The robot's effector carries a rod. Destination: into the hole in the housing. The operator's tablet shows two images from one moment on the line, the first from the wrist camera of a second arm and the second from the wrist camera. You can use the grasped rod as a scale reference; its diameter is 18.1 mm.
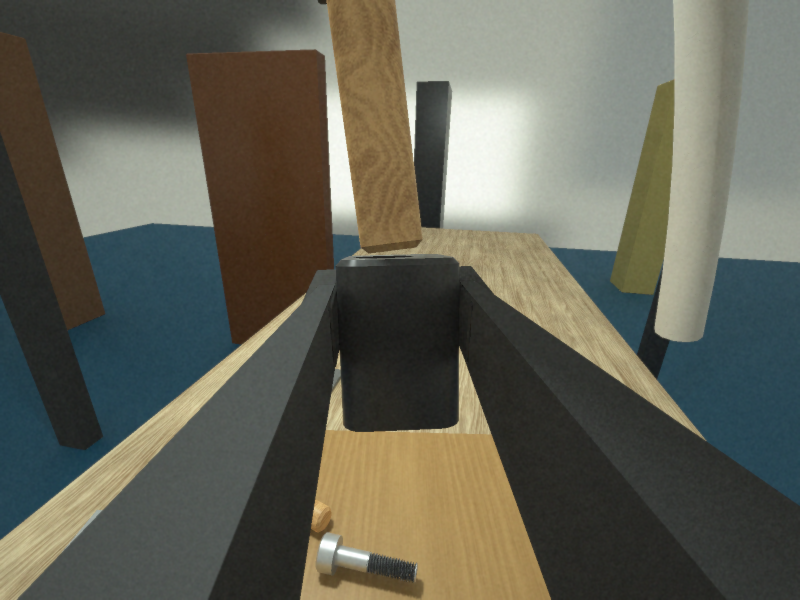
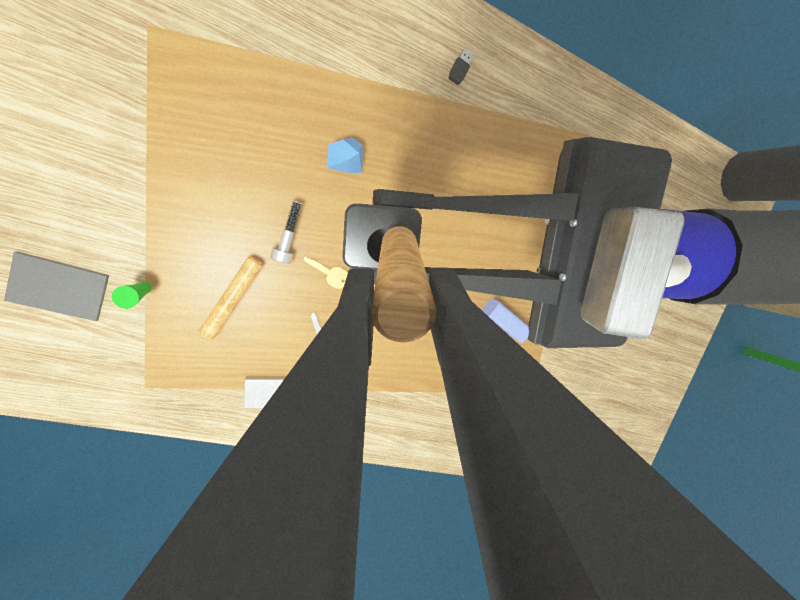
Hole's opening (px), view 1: (383, 256)
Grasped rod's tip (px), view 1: (392, 250)
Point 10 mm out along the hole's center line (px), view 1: (382, 224)
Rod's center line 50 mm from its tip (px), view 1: (369, 66)
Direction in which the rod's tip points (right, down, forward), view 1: [0.13, 0.98, 0.14]
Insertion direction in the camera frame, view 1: [0.02, 0.99, 0.15]
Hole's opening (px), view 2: (384, 246)
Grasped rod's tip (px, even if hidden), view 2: (399, 243)
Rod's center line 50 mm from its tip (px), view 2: (400, 267)
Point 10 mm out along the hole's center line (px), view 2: (384, 248)
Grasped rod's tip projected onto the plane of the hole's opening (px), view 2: (399, 242)
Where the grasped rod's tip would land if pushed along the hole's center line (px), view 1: (392, 257)
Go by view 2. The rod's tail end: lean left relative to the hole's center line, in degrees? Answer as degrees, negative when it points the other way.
1
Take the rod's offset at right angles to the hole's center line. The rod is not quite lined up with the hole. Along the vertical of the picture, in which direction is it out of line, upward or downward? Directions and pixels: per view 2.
Upward
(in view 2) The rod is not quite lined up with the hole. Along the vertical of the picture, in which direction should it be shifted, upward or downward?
Downward
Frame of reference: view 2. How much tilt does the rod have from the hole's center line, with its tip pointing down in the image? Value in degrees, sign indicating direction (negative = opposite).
-6
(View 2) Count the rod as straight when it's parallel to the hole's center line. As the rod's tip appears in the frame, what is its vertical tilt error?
Tip tilted up
